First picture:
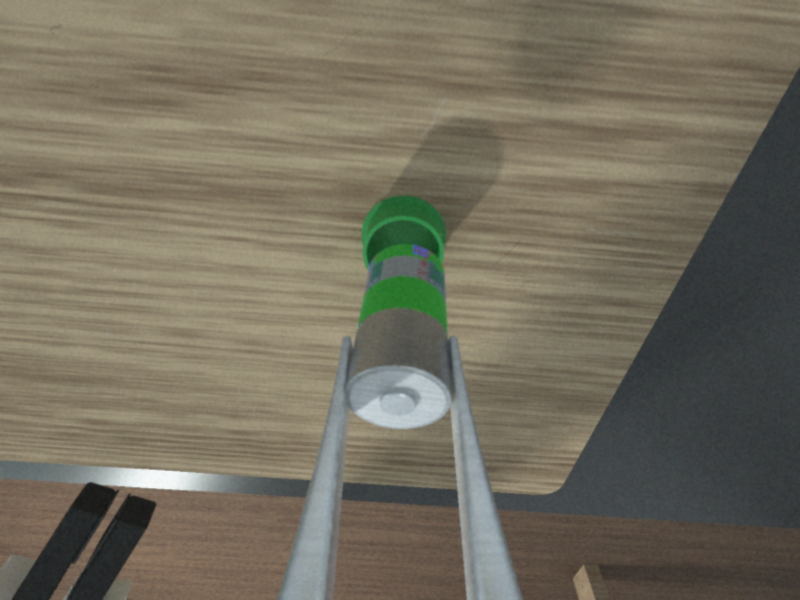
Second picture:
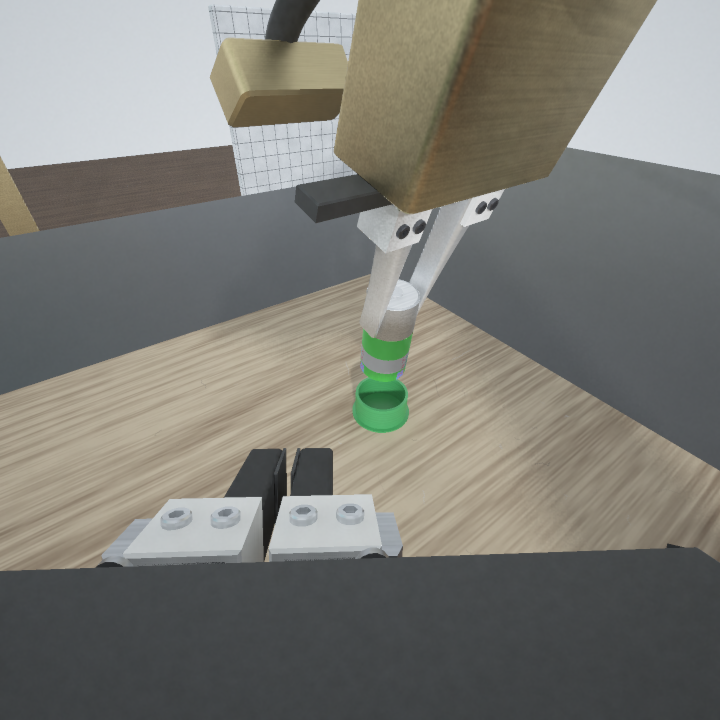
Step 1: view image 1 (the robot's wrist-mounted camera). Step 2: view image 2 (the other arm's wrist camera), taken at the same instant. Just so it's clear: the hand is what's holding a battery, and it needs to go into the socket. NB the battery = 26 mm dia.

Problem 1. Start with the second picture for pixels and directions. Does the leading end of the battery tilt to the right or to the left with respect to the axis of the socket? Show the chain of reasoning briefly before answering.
Leading end at (382, 365)
50 mm back along its center line: (393, 293)
If it were straight, that would be at (387, 286)
The difference has a component of 6.4 px to the right
At about 2.07 px/mm, that's 6.4 / 2.07 = 3.1 mm
Its back end leans asin(3.1 / 50) = 4° that way, so its leading end points to the left
Answer: left
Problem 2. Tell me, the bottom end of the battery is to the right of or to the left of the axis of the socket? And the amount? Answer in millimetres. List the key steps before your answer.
Leading end at (382, 365), socket at (381, 392)
Gap along the axis ≈ 19.1 mm
Pushed straight in, it lands at (381, 389)
Its miss has a component of 0.9 px to the left
Scale that way ≈ 1.67 px/mm
Offset = 0.9 / 1.67 = 0.5 mm
Answer: 0.5 mm left
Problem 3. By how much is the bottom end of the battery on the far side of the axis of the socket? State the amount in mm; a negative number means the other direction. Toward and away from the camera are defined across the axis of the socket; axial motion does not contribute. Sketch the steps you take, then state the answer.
The second picture: leading end at (382, 365), socket at (381, 392)
The first picture: leading end at (406, 275), socket at (403, 254)
Let g be the gap along the axis, d the offset away from the second picture's camera, and s the offset to the right in the second picture
s ≈ -0.5 mm
In the second picture it looks 15.4 mm out along the axis: 0.72 g + 0.69 d = 15.4
In the first picture it looks 7.0 mm out along the axis: 0.46 g - 0.63 d + 0.62 s = 7.0
Solving: g = 19.1 mm, d = 2.4 mm
Answer: 2.4
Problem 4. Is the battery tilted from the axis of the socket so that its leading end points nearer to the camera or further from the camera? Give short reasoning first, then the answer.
Leading end at (382, 365)
50 mm back along its center line: (393, 293)
If it were straight, that would be at (387, 286)
The difference has a component of 5.5 px nearer to the camera
At about 1.01 px/mm, that's 5.5 / 1.01 = 5.4 mm
Its back end leans asin(5.4 / 50) = 6° that way, so its leading end points further from the camera
Answer: further
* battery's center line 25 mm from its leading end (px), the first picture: (402, 328)
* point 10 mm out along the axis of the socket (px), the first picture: (402, 267)
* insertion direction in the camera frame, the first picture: [0.02, -0.56, 0.83]
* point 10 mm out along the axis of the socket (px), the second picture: (382, 379)
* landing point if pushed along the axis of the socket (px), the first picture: (406, 250)
